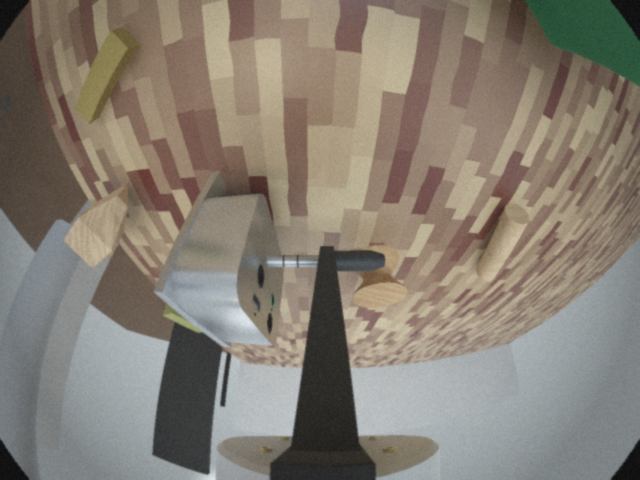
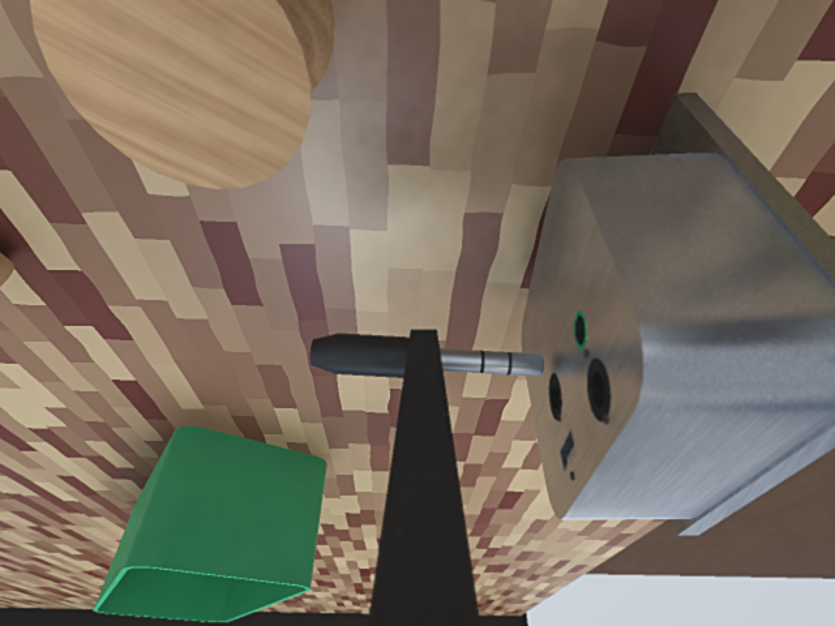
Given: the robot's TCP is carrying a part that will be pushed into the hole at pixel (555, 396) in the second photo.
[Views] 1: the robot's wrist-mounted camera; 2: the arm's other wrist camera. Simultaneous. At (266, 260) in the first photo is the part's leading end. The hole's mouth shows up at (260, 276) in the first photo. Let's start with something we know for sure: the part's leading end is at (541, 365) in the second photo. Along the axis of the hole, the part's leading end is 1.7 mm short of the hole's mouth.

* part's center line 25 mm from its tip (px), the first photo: (312, 261)
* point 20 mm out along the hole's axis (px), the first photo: (298, 276)
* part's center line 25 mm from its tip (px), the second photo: (452, 360)
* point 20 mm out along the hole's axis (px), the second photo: (479, 397)
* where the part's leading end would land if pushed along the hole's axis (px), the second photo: (548, 365)
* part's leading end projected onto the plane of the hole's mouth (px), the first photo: (263, 260)

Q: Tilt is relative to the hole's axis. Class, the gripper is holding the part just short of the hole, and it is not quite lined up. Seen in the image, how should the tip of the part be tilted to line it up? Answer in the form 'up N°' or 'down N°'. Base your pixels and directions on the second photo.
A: up 4.3°

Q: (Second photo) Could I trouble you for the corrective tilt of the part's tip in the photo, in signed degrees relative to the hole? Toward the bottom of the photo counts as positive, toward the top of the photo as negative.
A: -4.3°

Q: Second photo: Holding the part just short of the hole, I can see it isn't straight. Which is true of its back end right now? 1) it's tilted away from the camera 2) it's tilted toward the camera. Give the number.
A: 2

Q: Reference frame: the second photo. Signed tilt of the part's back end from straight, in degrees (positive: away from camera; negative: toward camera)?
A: -2.9°

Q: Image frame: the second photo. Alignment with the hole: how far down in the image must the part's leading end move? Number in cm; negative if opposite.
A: 0.85

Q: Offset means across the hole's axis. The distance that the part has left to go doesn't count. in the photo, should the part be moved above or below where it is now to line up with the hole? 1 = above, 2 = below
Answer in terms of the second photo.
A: 2

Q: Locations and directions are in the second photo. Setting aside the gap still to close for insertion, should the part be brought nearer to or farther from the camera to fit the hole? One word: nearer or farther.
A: nearer
